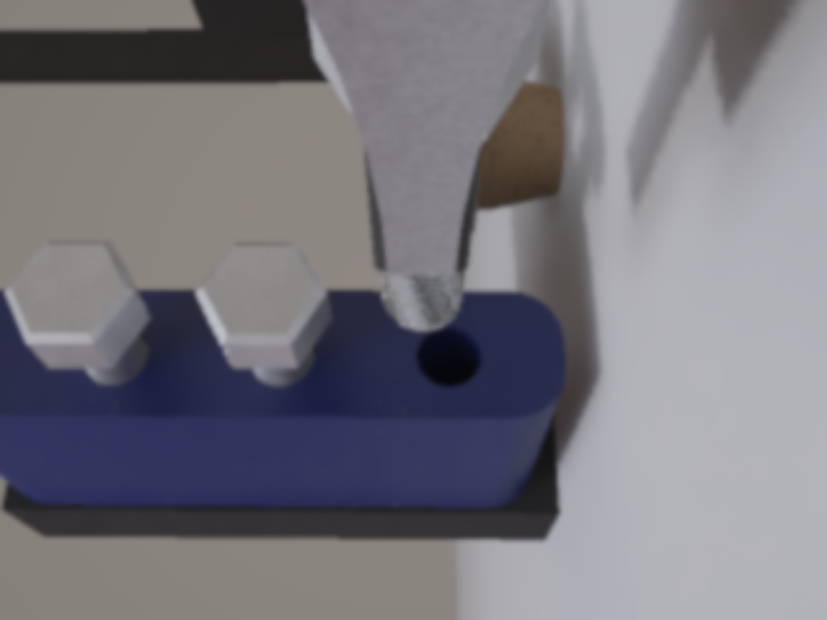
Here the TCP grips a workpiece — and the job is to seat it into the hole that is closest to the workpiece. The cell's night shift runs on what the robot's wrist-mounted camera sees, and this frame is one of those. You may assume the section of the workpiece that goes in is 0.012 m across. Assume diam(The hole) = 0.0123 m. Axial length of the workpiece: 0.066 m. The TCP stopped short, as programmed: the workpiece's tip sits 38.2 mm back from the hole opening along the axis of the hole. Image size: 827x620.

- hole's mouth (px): [449, 356]
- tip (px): [422, 295]
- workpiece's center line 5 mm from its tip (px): [422, 281]
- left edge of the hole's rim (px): [416, 355]
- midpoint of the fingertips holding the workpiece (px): [422, 140]
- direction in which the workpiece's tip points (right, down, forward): [0.01, 0.42, 0.91]
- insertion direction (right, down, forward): [0.02, 0.45, 0.89]
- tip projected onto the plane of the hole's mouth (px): [421, 389]
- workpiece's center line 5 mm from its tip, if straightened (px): [422, 279]

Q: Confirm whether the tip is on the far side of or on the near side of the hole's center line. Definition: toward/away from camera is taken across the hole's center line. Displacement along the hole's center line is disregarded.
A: near side

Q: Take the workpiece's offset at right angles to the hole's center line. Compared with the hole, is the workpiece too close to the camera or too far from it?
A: Too close

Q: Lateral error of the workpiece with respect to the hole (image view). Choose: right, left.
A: Left

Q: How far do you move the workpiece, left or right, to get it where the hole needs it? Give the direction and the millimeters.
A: 4.8 mm right
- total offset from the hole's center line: 8.3 mm
